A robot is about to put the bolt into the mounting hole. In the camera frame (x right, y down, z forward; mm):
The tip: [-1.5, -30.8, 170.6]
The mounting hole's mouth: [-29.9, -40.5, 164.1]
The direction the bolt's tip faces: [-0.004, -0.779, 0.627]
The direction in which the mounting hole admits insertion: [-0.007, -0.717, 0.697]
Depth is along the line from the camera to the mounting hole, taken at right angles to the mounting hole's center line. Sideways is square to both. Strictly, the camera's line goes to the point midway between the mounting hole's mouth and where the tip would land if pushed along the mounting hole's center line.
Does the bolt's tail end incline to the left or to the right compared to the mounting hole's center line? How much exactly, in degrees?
right, 1 deg
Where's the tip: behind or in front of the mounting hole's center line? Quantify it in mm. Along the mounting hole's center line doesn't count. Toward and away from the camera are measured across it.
behind, 6.9 mm
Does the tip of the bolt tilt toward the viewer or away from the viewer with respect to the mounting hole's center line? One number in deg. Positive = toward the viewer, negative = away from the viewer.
+5
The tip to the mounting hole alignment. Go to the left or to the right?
left
